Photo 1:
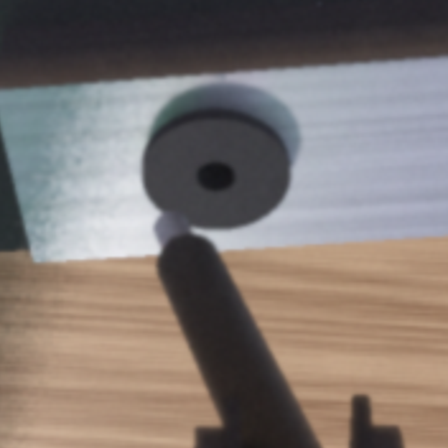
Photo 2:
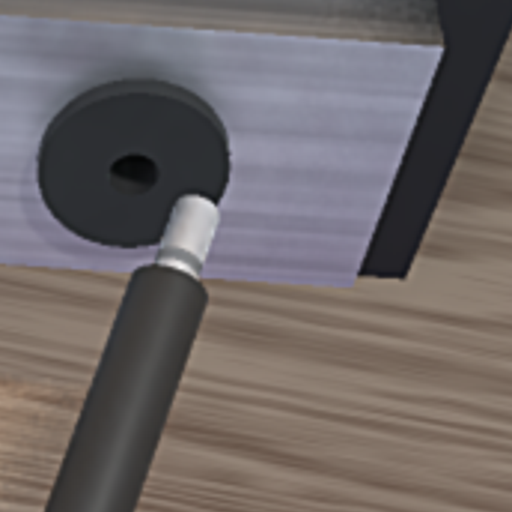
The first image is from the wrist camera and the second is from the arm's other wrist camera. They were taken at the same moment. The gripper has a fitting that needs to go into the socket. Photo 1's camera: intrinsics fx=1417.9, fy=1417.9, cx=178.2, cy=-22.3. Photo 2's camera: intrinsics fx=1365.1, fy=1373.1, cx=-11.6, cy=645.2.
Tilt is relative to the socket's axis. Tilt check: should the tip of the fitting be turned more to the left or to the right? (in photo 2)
left
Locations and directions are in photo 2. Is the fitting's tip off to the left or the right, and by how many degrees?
The right, 19°
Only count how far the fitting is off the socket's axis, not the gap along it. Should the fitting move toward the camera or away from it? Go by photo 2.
away
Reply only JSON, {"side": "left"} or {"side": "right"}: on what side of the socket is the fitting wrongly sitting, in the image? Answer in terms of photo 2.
{"side": "right"}
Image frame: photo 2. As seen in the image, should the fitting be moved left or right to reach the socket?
Left
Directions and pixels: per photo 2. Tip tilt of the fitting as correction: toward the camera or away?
As correction, the tip should be tilted 11° away from the camera.
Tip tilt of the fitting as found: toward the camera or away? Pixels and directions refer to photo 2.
As found, the tip is tilted 11° toward the camera.
